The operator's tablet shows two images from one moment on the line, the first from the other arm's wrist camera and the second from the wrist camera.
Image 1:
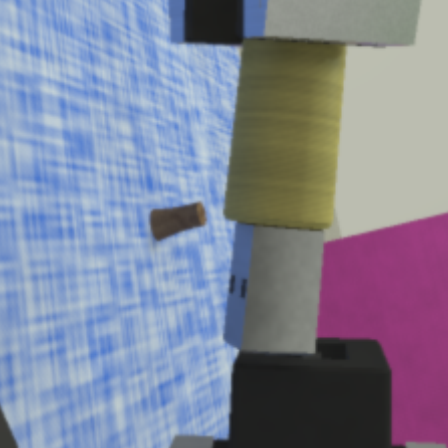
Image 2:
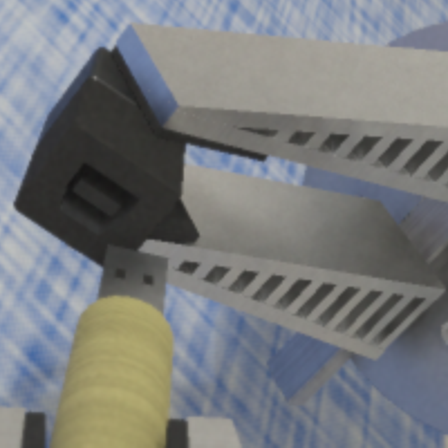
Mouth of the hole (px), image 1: (312, 350)
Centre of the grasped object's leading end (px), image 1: (265, 347)
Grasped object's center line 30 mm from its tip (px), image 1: (293, 56)
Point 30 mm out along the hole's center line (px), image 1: (319, 82)
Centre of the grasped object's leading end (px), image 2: (133, 274)
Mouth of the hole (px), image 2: (95, 201)
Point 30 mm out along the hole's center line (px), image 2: (53, 380)
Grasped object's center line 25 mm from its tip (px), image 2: (112, 421)
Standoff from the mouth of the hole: 1.8 mm
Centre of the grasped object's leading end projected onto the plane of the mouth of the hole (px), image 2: (134, 265)
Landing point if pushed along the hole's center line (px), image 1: (264, 367)
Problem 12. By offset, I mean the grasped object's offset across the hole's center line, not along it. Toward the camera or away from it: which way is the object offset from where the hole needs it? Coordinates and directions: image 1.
Toward
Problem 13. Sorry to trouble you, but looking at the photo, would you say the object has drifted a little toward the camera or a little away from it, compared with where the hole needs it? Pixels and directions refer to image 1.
toward
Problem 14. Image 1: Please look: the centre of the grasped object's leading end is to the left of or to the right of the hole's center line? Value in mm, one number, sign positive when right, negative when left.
-5.0
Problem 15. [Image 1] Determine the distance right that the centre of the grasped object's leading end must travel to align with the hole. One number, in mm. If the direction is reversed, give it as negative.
+5.0
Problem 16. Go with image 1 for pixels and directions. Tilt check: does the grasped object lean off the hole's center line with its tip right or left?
Left
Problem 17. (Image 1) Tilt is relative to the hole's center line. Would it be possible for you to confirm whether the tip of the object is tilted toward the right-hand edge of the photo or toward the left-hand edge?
It is tilted toward the left-hand edge.
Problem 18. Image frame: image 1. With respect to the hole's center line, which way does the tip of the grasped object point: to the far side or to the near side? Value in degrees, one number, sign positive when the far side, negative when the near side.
-1
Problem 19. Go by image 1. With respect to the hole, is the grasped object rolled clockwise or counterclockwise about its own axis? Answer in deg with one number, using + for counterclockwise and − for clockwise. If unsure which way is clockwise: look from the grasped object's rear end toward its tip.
+25
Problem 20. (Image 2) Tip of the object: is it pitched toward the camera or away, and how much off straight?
Away, 4°
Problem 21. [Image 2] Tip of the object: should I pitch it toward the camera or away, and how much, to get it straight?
Toward, 4°
